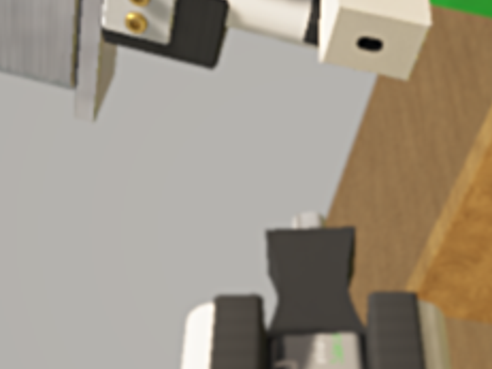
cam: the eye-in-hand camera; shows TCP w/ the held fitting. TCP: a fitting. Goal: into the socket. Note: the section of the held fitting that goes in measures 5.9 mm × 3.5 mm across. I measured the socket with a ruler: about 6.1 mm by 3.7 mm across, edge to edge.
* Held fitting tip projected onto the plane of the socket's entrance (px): [314, 40]
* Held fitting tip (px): [309, 220]
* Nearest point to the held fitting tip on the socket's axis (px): [376, 224]
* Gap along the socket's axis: 55.3 mm
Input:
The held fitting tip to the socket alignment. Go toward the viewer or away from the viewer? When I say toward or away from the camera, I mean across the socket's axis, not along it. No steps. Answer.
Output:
Away
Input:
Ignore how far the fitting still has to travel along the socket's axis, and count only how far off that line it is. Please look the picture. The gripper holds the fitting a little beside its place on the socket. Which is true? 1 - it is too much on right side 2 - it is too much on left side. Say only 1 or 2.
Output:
2
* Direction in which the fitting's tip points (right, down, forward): [-0.03, -0.55, 0.83]
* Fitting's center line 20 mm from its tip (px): [312, 285]
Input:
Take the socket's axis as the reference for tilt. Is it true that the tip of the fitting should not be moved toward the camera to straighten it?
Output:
No
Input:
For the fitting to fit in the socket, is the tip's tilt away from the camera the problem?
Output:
Yes
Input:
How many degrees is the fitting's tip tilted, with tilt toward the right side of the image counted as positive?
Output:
-3°
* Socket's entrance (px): [369, 44]
